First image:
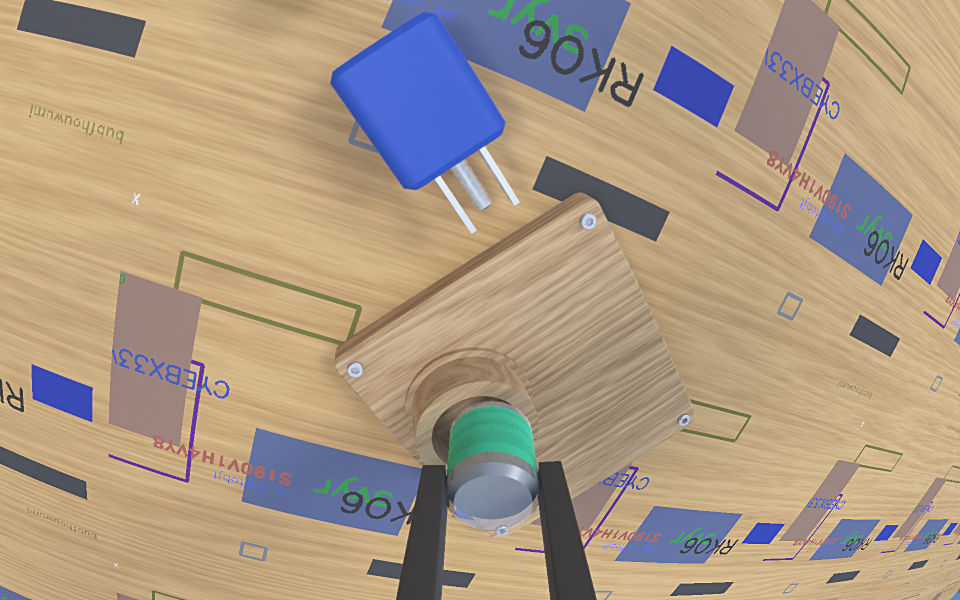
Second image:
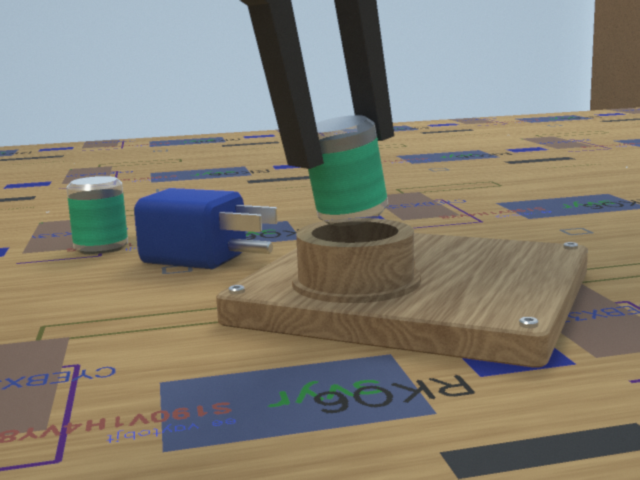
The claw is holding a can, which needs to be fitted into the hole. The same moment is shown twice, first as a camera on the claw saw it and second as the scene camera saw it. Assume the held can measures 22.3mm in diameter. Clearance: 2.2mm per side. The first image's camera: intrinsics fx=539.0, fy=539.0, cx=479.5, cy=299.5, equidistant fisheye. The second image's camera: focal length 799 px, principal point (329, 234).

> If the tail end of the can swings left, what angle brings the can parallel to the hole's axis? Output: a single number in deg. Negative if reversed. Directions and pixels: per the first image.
-10
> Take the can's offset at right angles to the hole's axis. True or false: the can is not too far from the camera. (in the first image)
True
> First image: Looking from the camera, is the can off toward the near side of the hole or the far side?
Near side
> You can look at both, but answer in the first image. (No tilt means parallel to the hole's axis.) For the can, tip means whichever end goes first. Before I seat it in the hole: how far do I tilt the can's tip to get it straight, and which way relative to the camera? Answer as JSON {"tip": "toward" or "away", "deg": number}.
{"tip": "toward", "deg": 3}
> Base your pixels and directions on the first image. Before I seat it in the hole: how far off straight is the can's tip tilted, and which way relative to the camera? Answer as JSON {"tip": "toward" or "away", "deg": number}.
{"tip": "away", "deg": 3}
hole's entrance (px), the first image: (478, 435)
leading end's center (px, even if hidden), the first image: (490, 430)
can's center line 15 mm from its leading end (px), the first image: (491, 465)
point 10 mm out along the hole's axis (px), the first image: (484, 456)
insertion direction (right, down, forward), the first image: [-0.18, -0.38, 0.91]
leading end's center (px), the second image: (353, 214)
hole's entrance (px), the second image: (354, 231)
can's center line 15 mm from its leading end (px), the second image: (345, 169)
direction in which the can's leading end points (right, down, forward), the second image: [0.19, 0.92, 0.34]
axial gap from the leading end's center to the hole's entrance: 4.0 mm
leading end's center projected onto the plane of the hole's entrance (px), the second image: (354, 227)
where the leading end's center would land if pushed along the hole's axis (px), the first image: (488, 422)
